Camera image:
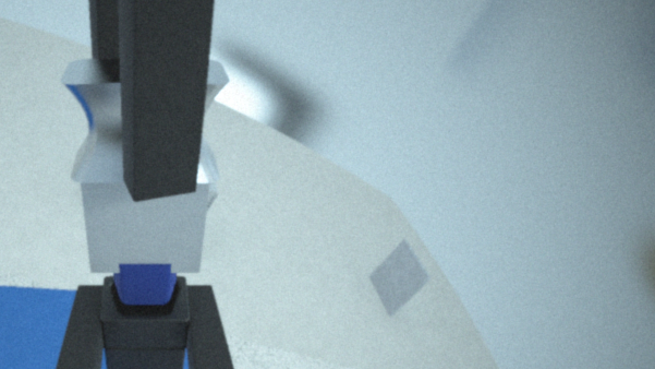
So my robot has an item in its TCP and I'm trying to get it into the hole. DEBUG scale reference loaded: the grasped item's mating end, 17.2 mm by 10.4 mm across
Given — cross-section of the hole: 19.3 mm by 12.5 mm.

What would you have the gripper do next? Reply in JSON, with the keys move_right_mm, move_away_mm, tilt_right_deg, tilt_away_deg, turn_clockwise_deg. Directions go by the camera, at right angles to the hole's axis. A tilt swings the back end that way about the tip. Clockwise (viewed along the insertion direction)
{"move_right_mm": -0.1, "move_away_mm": -0.1, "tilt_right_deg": 0, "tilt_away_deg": 0, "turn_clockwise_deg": 0}
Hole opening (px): [144, 296]
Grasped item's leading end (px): [145, 290]
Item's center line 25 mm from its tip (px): [145, 215]
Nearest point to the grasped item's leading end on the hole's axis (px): [144, 290]
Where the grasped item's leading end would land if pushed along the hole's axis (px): [145, 296]
